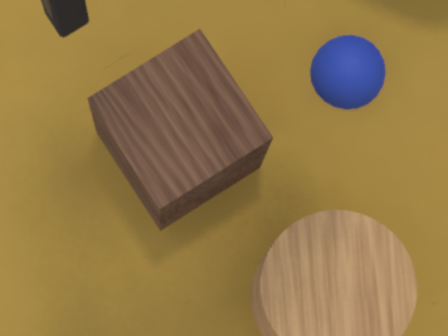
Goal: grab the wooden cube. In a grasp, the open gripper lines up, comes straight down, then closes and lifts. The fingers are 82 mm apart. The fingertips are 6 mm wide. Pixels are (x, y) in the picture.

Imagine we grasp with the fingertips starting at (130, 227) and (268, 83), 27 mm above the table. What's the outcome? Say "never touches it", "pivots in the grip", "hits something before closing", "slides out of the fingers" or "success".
success
